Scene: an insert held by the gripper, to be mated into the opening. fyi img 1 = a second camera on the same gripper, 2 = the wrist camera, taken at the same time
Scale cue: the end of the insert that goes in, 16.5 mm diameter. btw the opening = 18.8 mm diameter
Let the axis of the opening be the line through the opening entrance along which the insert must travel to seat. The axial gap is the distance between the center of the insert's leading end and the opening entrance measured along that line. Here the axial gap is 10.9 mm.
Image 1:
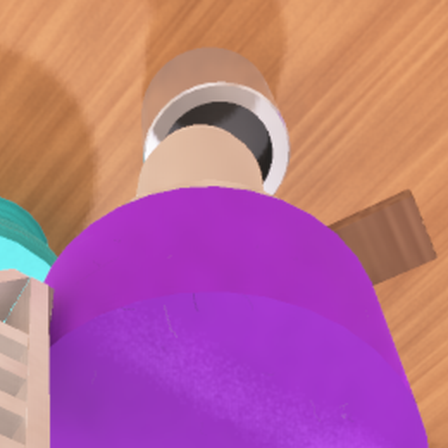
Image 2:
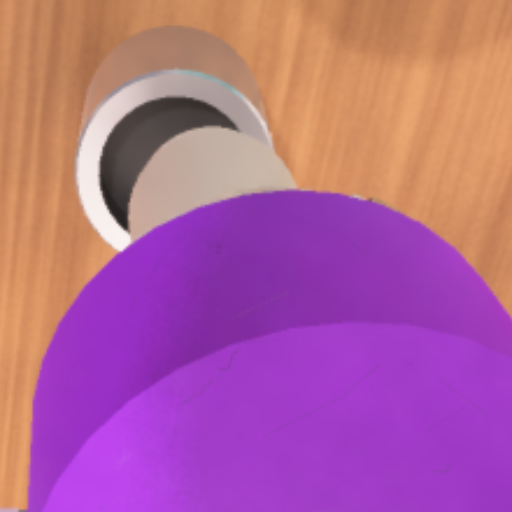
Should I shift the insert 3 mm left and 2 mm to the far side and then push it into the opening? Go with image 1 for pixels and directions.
No. That move goes the wrong way. Tilt the insert's tail end 3° right, pivoting on its leading end. Move the insert 3 mm right and 2 mm to the far side. Then slide it straight in.
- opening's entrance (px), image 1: (216, 158)
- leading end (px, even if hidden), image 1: (199, 175)
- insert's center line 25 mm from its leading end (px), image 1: (200, 240)
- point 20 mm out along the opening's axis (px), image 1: (227, 204)
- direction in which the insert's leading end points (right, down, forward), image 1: [0.07, -0.56, 0.83]
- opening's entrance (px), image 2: (175, 175)
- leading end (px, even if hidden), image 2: (208, 198)
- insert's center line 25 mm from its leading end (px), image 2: (232, 281)
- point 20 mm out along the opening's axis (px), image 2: (177, 235)
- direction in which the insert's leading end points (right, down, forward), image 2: [-0.07, -0.56, 0.83]
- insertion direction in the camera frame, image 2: [-0.01, -0.57, 0.82]
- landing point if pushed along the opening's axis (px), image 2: (205, 167)
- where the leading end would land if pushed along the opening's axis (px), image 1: (195, 151)
